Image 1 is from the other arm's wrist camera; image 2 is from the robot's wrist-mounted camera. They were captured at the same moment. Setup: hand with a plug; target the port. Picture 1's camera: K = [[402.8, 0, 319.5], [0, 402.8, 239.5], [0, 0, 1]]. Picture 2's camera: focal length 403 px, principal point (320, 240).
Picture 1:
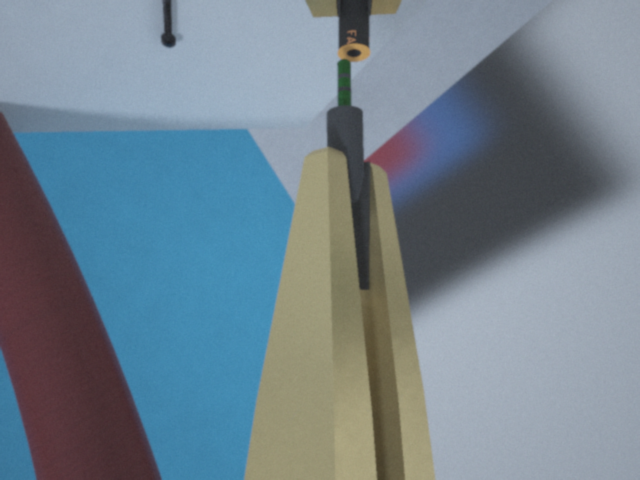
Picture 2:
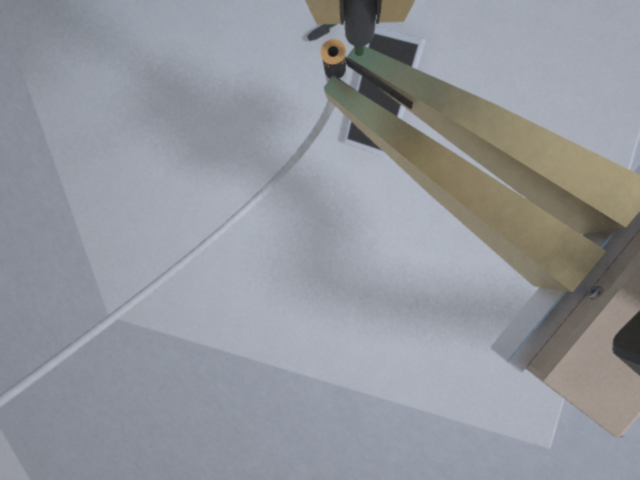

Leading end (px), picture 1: (343, 61)
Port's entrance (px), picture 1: (353, 53)
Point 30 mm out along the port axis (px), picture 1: (353, 156)
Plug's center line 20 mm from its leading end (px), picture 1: (345, 136)
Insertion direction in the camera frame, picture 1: [0.01, -1.00, 0.09]
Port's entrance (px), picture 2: (333, 51)
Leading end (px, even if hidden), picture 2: (359, 51)
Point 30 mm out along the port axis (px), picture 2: (327, 3)
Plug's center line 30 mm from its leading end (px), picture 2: (360, 3)
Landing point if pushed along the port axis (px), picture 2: (359, 62)
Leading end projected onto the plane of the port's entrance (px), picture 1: (344, 31)
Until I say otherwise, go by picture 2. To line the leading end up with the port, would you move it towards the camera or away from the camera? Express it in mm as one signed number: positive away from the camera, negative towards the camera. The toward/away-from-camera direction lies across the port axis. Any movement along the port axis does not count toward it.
4.7
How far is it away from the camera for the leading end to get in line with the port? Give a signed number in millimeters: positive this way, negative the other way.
4.7
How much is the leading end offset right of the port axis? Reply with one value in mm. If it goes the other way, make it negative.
9.4
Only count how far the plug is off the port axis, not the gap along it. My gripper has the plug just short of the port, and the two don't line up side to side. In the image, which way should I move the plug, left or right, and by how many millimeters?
Left, 9.4 mm
